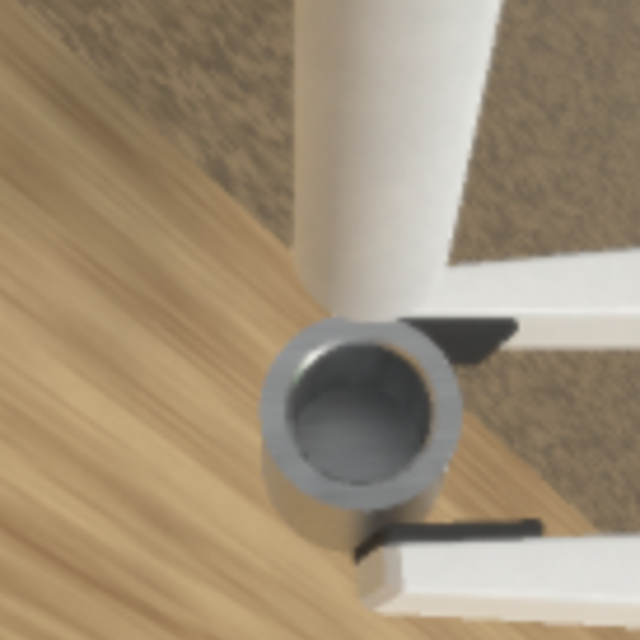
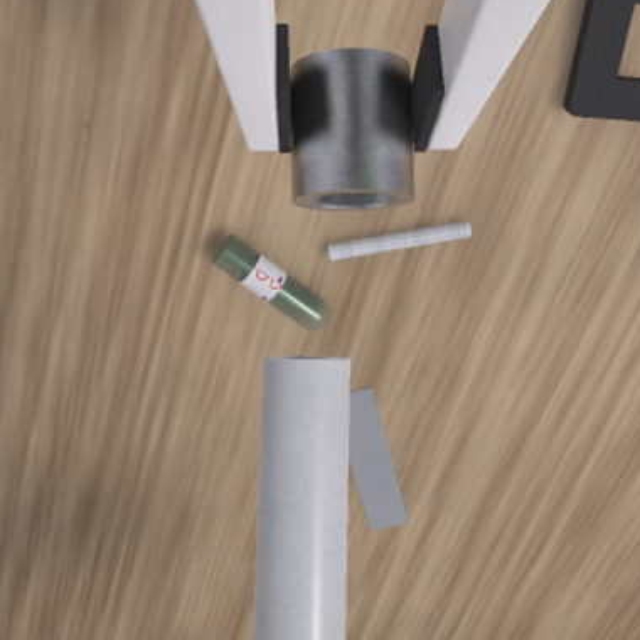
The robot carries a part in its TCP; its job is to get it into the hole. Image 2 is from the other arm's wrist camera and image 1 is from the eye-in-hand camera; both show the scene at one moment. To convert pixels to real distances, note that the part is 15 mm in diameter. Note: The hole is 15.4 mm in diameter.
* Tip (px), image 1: [370, 249]
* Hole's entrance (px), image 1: [361, 409]
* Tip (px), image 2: [306, 357]
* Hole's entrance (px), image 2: [353, 201]
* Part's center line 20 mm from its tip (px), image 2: [303, 478]
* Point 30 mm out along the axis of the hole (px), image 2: [357, 373]
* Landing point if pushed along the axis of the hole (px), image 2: [304, 201]
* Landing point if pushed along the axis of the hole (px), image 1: [359, 332]
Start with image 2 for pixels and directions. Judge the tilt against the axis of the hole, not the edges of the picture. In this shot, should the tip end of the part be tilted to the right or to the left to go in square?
It should be tilted to the left.
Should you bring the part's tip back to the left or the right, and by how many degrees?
The left, 2°
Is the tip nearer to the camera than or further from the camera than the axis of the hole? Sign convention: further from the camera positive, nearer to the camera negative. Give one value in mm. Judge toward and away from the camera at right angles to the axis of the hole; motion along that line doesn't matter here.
-1.0
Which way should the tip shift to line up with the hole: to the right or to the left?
Right
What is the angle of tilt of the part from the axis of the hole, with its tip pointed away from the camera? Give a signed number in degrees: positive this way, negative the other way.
0
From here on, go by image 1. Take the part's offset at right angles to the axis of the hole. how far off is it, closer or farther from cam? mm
farther, 8.6 mm
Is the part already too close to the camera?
No
